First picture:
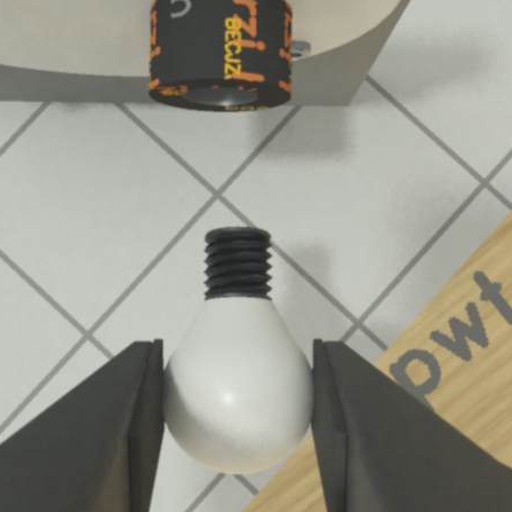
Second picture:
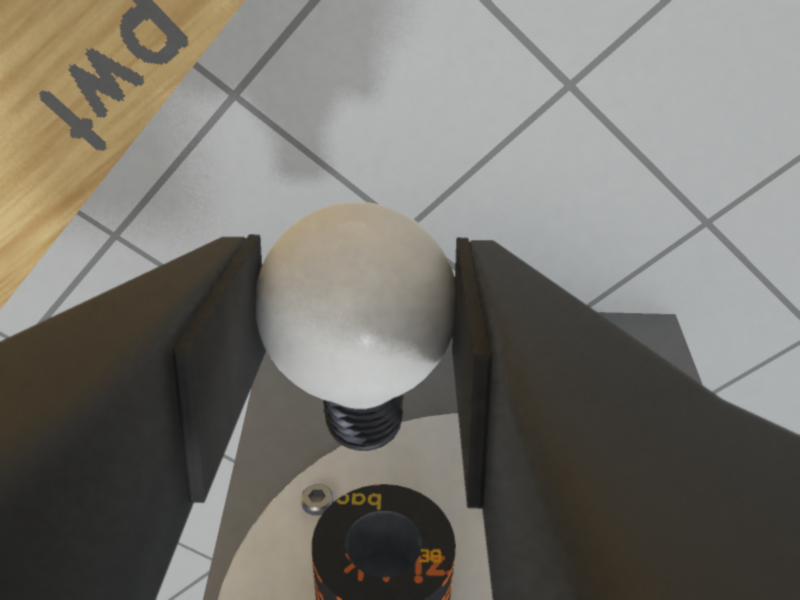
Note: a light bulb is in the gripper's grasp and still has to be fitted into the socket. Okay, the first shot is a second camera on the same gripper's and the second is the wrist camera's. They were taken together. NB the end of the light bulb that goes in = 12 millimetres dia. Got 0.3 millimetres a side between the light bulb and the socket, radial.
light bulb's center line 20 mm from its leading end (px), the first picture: [238, 350]
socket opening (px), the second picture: [383, 542]
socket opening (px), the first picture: [220, 96]

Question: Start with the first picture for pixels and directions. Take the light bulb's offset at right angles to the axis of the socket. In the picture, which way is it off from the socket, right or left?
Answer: right

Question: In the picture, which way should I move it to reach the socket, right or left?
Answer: left
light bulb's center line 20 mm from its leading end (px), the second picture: [359, 337]

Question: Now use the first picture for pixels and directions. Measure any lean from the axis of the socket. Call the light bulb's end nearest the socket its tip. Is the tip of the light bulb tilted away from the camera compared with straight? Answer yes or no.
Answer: yes
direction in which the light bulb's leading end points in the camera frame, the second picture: [0.00, 0.66, 0.75]
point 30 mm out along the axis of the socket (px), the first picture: [216, 277]
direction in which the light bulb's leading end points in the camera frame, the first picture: [0.00, -0.97, 0.23]

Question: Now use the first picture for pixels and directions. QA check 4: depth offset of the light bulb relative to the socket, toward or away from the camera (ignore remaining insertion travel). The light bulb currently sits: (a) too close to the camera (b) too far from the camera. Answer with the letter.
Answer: b
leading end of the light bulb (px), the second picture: [364, 419]
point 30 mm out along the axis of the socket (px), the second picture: [384, 419]
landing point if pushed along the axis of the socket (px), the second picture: [365, 507]
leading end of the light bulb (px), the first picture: [238, 234]

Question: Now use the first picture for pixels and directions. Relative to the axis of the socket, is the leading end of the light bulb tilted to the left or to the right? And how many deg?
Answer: left, 1 deg
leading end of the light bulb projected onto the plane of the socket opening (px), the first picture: [240, 106]
